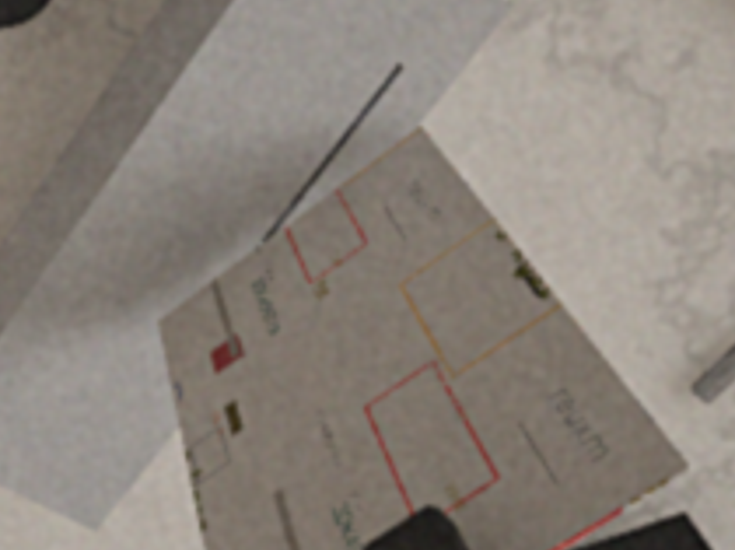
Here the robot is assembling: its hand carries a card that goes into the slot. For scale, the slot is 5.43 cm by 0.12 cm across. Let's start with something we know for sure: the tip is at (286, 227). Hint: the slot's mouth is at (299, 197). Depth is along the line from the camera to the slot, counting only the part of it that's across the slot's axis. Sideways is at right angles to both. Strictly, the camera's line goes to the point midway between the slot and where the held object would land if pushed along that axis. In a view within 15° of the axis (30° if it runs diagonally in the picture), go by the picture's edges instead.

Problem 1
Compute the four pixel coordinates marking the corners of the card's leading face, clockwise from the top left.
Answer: (163, 315), (413, 130), (416, 133), (167, 319)
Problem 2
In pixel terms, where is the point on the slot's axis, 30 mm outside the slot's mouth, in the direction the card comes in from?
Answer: (340, 290)
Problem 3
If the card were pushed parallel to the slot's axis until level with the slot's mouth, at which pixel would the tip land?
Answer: (283, 221)
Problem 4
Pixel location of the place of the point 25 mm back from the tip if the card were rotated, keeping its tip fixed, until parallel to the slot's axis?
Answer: (318, 307)
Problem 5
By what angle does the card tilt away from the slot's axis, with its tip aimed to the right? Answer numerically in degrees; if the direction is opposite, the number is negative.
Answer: -1
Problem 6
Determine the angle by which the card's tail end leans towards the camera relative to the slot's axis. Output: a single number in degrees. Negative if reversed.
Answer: 0
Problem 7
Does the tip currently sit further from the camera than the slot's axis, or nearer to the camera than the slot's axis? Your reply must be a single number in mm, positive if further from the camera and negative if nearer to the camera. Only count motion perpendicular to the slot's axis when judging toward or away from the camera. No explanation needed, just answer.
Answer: 3.1
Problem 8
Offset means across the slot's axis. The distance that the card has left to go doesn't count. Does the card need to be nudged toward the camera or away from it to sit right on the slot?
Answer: Toward it
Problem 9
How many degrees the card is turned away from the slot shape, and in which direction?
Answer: 17° clockwise
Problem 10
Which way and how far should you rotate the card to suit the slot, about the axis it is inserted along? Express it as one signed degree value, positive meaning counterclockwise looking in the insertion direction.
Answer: +17°
